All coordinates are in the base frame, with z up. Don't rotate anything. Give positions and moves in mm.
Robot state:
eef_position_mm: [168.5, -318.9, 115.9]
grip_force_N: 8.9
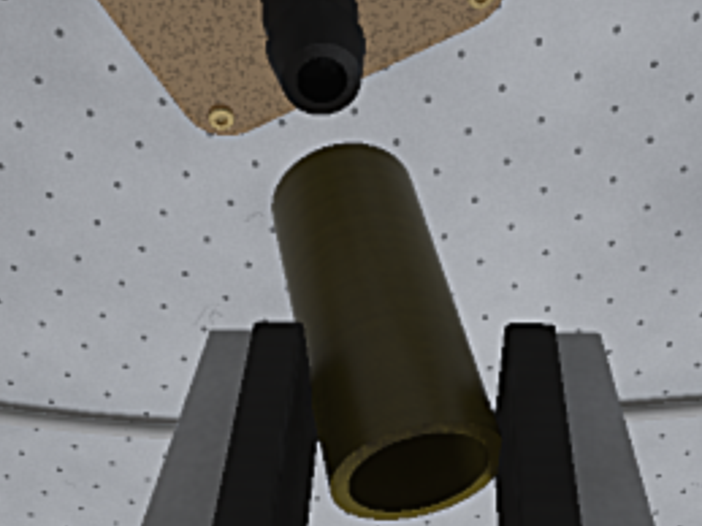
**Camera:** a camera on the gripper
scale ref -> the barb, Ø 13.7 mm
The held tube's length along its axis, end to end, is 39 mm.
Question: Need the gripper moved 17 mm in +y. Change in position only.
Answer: [0.0, 17.0, 0.0]
